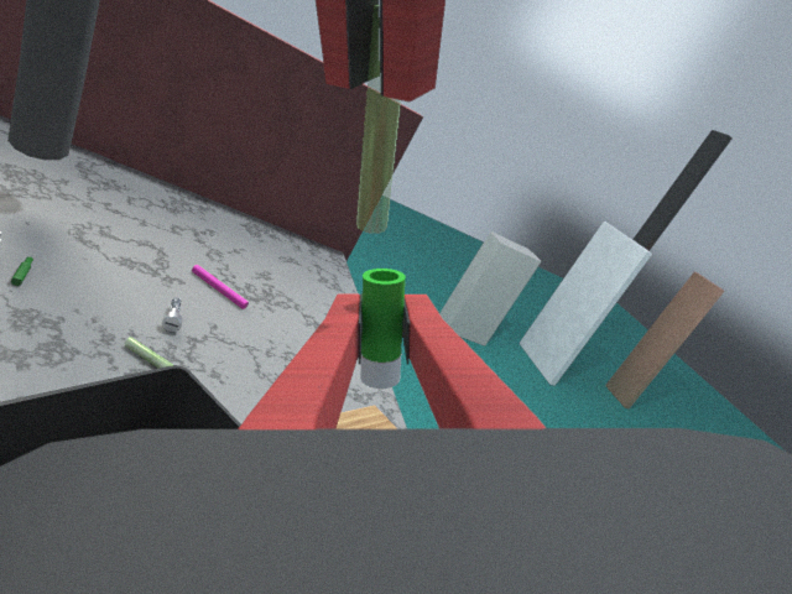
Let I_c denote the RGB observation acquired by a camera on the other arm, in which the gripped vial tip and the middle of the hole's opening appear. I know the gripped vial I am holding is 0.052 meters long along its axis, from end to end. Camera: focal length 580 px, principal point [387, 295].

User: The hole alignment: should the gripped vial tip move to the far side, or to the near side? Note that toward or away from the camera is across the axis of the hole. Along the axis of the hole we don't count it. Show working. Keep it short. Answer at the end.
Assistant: Tip at [371, 228], hole at [384, 275]
Gap along the axis ≈ 15.6 mm
Pushed straight in, it lands at [370, 283]
Its miss has a component of 7.5 px to the near side
Scale that way ≈ 1.31 px/mm
Offset = 7.5 / 1.31 = 5.7 mm
=> Far side
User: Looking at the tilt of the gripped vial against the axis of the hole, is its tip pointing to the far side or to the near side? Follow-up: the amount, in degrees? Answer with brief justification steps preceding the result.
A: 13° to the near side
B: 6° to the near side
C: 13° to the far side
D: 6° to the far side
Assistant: If it were straight, the gripped vial would be seen about 74° from end-on
It's seen about 68° from end-on
Its rear end leans 74 - 68 = 6° to the near side, so its tip points to the far side
=> D
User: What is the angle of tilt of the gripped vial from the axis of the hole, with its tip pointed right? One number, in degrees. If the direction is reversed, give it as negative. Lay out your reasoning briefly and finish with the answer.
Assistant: Tip at [371, 228]
30 mm back along its center line: [382, 111]
If it were straight, that would be at [375, 108]
The difference has a component of 7.6 px right
At about 4.15 px/mm, that's 7.6 / 4.15 = 1.8 mm
Its rear end leans asin(1.8 / 30) = 3° that way, so its tip points left
=> -3
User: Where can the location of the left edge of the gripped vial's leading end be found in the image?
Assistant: [357, 226]
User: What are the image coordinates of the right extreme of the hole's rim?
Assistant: [399, 276]
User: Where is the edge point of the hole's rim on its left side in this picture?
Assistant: [369, 275]
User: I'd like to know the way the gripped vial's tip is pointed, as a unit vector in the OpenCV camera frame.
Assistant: [-0.10, 0.88, 0.47]
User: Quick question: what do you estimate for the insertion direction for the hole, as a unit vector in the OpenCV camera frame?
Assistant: [-0.04, 0.92, 0.39]
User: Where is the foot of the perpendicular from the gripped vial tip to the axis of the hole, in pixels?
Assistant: [386, 222]
